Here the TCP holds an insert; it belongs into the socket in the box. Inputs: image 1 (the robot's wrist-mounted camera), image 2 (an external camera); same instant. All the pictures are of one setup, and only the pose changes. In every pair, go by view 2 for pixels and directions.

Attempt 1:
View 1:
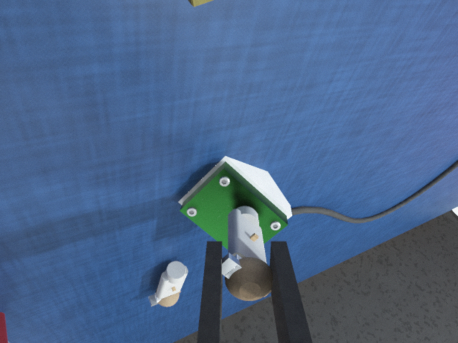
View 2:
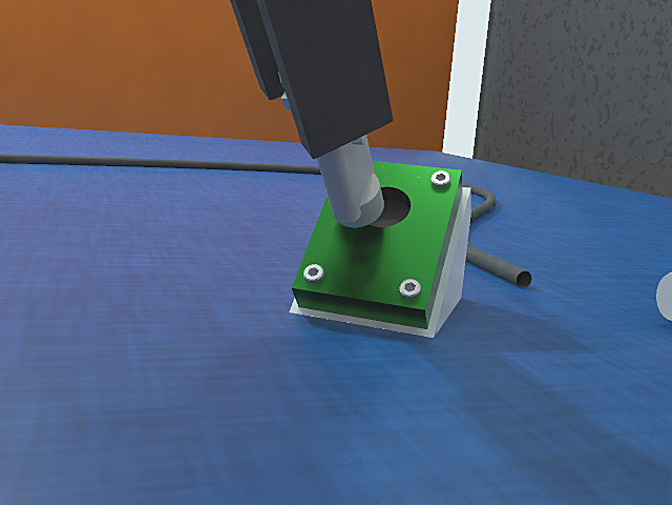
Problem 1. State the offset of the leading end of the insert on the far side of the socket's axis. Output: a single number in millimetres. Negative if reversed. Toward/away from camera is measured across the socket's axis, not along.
-2.4
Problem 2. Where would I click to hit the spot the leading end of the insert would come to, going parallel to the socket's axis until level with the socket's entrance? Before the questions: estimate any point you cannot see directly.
x=360, y=217
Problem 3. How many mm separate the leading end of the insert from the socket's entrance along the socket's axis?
3.9 mm

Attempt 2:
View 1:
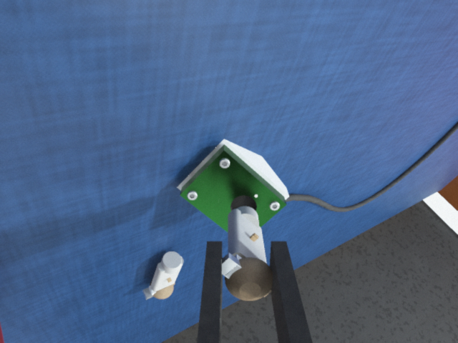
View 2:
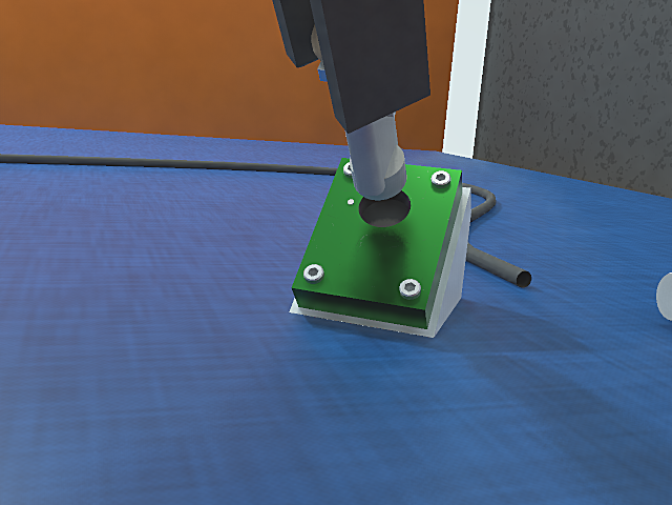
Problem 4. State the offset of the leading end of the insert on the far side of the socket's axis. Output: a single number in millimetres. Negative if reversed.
0.0
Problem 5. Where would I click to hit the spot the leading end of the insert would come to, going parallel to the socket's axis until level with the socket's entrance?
x=384, y=206
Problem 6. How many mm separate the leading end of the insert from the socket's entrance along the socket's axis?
11.9 mm

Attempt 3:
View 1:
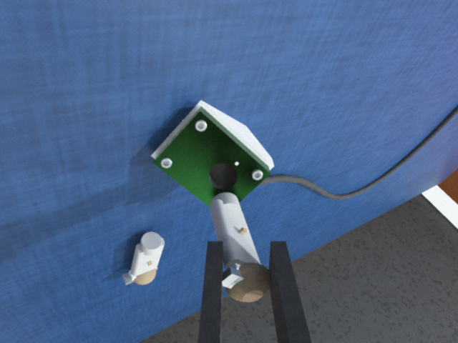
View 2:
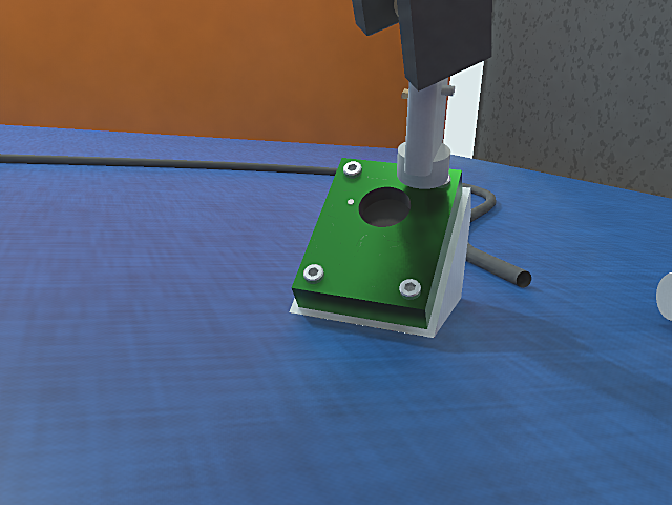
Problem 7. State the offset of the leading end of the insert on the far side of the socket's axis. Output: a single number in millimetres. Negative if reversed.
5.9
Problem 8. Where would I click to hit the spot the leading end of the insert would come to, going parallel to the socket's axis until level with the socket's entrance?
x=423, y=186
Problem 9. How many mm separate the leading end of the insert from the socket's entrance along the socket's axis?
4.6 mm
